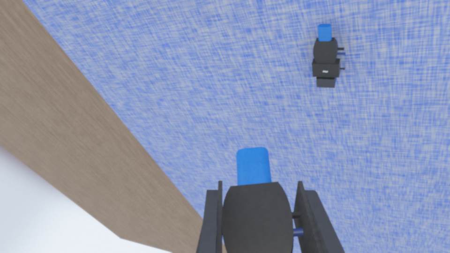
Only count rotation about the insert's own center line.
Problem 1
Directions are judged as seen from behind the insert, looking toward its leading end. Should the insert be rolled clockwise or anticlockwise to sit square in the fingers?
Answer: clockwise
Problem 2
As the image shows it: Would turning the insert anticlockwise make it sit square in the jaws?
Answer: no
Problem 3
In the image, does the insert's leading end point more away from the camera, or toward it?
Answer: away
